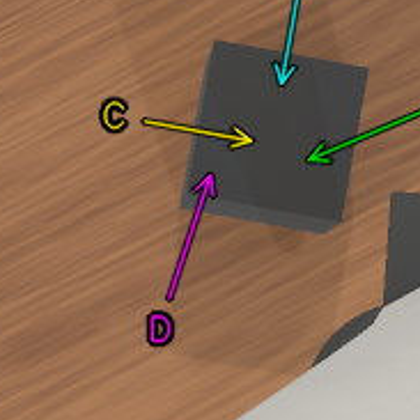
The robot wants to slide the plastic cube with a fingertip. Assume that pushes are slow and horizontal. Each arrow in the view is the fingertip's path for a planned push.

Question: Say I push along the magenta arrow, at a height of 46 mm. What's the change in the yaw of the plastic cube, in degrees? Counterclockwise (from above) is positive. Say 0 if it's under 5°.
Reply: -15

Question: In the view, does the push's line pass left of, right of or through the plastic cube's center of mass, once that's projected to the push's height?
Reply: Left of it

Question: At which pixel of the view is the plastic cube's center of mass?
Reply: (271, 140)

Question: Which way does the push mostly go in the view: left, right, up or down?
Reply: up

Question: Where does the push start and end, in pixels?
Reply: From (169, 298) to (210, 175)
